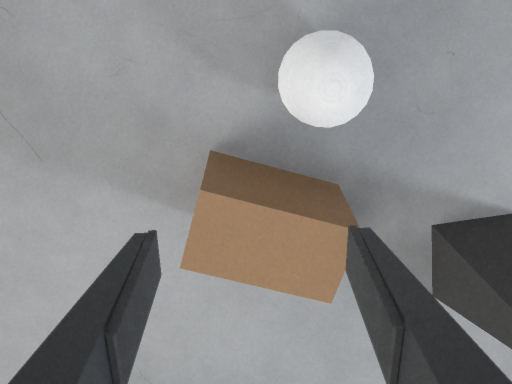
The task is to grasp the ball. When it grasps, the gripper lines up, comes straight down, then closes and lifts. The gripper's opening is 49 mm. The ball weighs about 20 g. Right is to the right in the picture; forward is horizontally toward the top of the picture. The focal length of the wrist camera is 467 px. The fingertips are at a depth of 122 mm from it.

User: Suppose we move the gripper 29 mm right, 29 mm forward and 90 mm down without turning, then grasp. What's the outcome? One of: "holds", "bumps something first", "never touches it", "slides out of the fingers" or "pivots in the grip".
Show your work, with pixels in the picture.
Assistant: Open fingertips: (261, 82) and (379, 79)
Their height above the table: 24 mm
Way in: clear.
The fingers overlap it by 16 mm from their tips.
Width at the pads: 38 mm
Once gripped, the pads press on it about 10° from head-on.
Weight: about 20 g
Center of mass: (325, 79), 0 mm horizontally from the middle of where it's gripped
The pads can hold that.
Answer: holds

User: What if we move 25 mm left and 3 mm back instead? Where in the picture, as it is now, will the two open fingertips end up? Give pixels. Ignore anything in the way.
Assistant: (66, 262) and (252, 258)

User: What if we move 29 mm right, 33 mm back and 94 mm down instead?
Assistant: (260, 212) and (363, 210)

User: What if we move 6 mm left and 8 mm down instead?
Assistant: (142, 237) and (318, 233)

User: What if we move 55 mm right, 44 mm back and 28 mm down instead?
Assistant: (337, 318) and (474, 315)

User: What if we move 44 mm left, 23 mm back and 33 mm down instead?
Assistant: (54, 264) and (196, 261)

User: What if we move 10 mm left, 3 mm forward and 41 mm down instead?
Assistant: (151, 186) and (295, 183)

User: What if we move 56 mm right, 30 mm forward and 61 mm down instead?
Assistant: (337, 93) and (473, 90)

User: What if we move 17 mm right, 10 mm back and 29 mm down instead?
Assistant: (229, 234) and (378, 231)
